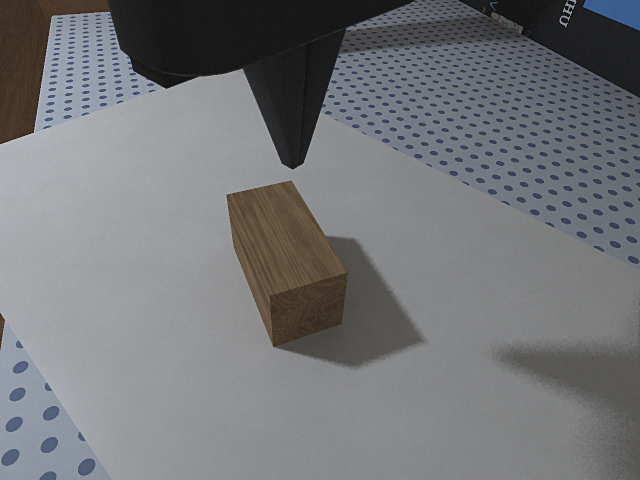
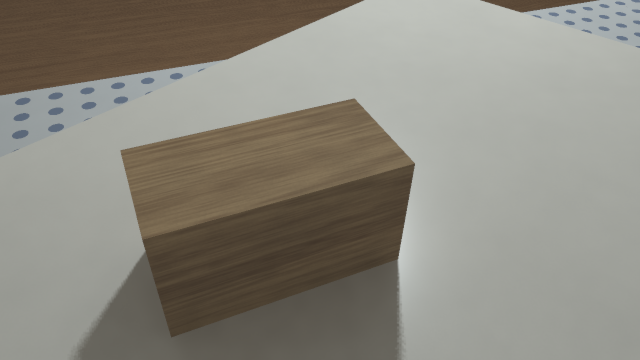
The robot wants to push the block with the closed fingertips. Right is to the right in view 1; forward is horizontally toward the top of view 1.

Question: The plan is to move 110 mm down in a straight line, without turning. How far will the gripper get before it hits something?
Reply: About 72 mm
